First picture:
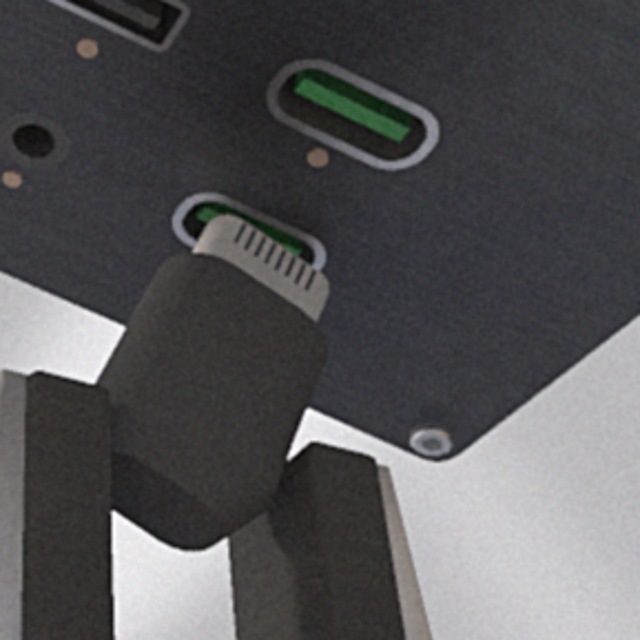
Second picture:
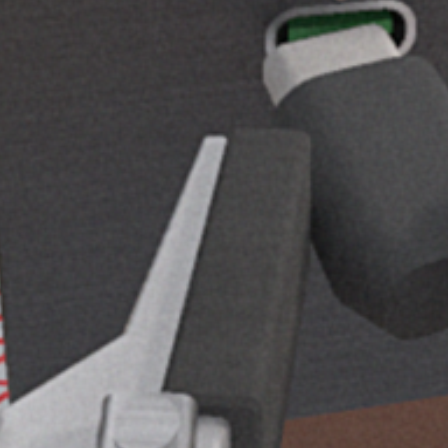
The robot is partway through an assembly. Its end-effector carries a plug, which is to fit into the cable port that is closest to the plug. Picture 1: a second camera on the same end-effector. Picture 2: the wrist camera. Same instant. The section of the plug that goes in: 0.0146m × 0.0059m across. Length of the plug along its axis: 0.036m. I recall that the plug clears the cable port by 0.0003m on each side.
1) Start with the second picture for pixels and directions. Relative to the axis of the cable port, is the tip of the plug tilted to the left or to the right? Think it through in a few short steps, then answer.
Tip at (325, 56)
30 mm back along its center line: (426, 242)
If it were straight, that would be at (356, 257)
The difference has a component of 71.9 px to the right
At about 10.87 px/mm, that's 71.9 / 10.87 = 6.6 mm
Its rear end leans asin(6.6 / 30) = 13° that way, so its tip points to the left
Final answer: left

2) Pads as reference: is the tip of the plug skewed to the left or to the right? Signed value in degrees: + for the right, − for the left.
-25

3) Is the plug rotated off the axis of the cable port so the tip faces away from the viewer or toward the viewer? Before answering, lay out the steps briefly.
If it were straight, the plug would be seen about 37° from end-on
It's seen about 40° from end-on
Its rear end leans 40 - 37 = 3° away from the viewer, so its tip points toward the viewer
Final answer: toward

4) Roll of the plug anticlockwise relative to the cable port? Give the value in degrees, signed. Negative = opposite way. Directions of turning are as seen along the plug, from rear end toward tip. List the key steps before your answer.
Across its tip, its midline runs from (262, 71) to (386, 41)
Matched to the cable port, that would run from (262, 71) to (386, 40)
So it's rolled about 1° clockwise
Final answer: -1

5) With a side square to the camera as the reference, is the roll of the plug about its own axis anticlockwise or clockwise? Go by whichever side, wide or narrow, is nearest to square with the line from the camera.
clockwise
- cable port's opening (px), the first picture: (248, 240)
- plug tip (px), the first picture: (266, 261)
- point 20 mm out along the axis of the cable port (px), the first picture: (229, 380)
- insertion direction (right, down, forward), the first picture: [0.22, -0.74, 0.64]
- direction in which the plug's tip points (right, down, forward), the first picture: [0.41, -0.63, 0.65]
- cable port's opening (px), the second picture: (341, 35)
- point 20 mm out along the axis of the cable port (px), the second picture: (362, 155)
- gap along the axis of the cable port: 2.6 mm
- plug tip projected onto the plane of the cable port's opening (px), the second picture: (323, 42)
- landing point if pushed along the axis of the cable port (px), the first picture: (268, 244)
